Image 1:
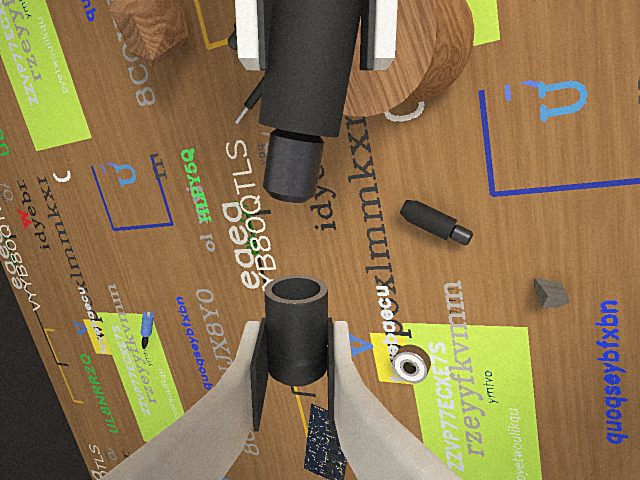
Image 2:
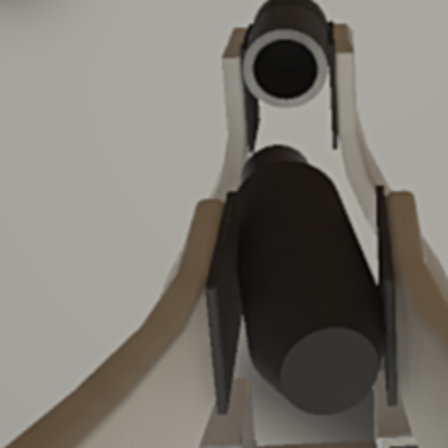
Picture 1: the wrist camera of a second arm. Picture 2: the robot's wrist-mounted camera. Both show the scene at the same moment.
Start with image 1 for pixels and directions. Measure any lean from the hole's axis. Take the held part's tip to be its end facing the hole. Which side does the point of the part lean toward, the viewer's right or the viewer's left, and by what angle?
The viewer's left, 10°
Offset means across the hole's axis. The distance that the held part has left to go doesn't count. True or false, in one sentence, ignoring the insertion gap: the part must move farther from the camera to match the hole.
True, it must move farther from the camera.
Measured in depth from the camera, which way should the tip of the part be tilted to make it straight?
Away from the camera
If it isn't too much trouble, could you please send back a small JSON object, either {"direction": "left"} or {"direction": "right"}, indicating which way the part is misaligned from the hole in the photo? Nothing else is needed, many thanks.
{"direction": "left"}
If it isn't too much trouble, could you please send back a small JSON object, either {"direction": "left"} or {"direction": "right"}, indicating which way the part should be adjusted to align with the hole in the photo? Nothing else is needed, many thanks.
{"direction": "right"}
